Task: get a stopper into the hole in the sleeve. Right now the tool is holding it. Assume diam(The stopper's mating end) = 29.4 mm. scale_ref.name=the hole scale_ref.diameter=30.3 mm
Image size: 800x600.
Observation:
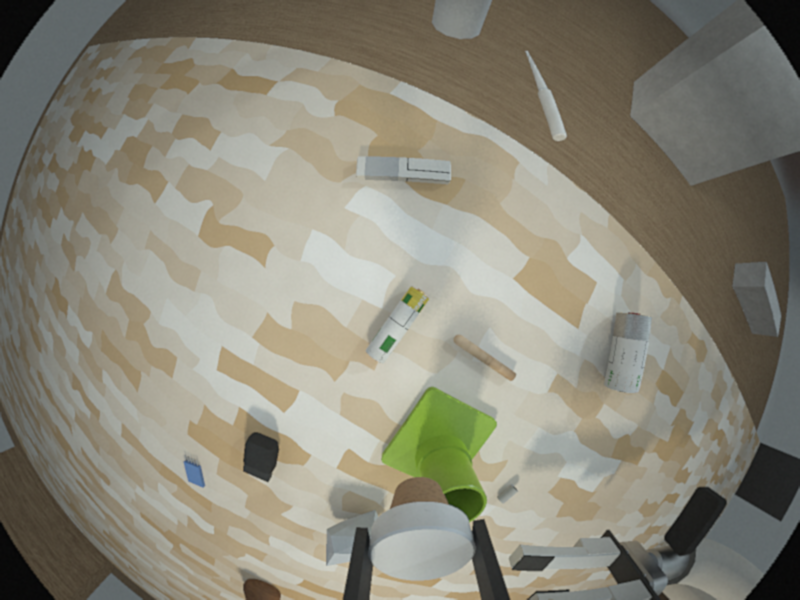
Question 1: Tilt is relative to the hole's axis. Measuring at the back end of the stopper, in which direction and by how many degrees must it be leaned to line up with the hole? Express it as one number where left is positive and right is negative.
-3°
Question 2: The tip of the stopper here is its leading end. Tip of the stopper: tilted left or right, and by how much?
Right by 3°
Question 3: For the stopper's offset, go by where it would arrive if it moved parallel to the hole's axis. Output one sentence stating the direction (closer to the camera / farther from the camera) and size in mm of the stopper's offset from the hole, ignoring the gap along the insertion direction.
The stopper is 25 mm closer to the camera.
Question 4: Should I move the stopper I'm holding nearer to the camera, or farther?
I should move it farther.
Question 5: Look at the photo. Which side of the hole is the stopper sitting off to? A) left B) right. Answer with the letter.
A
